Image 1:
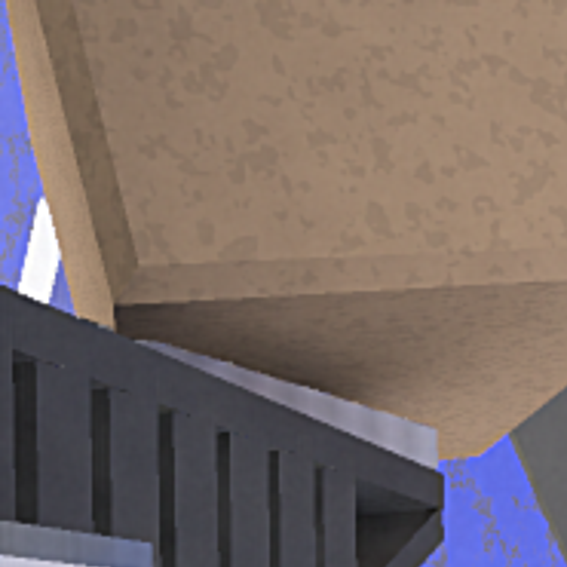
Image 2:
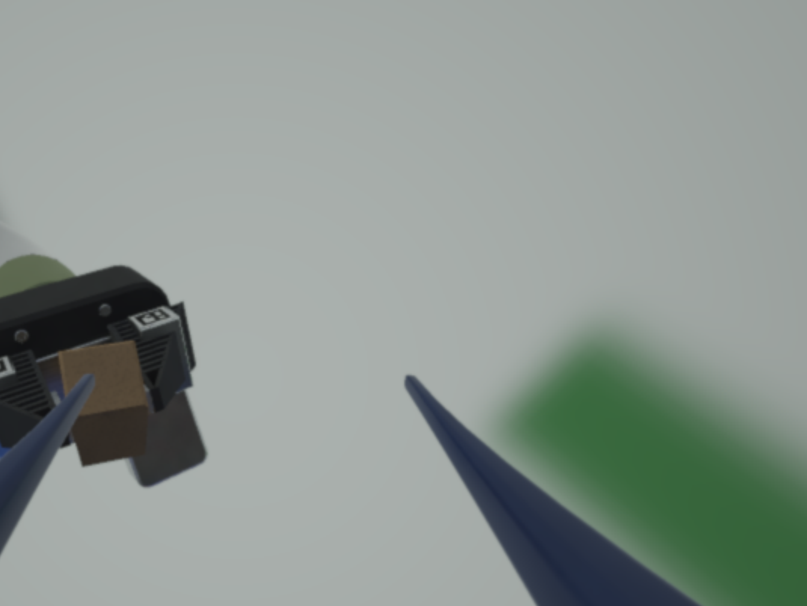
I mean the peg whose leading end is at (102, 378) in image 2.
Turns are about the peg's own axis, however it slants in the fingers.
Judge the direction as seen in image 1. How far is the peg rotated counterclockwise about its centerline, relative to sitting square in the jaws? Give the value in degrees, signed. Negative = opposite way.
12
